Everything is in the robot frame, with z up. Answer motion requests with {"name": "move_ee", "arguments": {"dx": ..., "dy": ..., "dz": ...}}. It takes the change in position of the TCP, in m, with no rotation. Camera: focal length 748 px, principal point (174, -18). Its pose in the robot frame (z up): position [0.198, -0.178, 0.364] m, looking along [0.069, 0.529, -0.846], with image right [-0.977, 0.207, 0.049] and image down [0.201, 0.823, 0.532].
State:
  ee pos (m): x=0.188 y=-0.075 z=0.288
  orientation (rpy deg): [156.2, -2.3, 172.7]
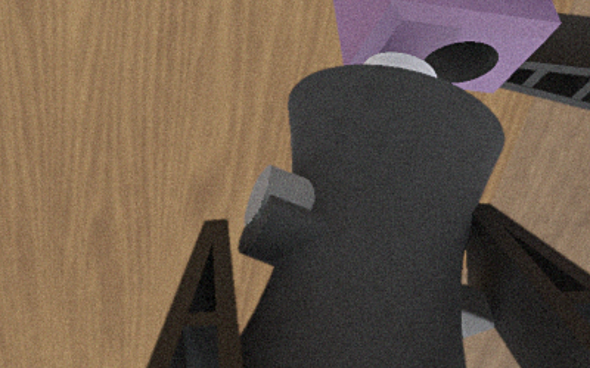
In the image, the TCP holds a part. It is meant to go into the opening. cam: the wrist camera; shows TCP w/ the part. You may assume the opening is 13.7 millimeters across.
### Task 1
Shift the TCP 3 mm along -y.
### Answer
{"name": "move_ee", "arguments": {"dx": 0.000, "dy": -0.003, "dz": 0.000}}
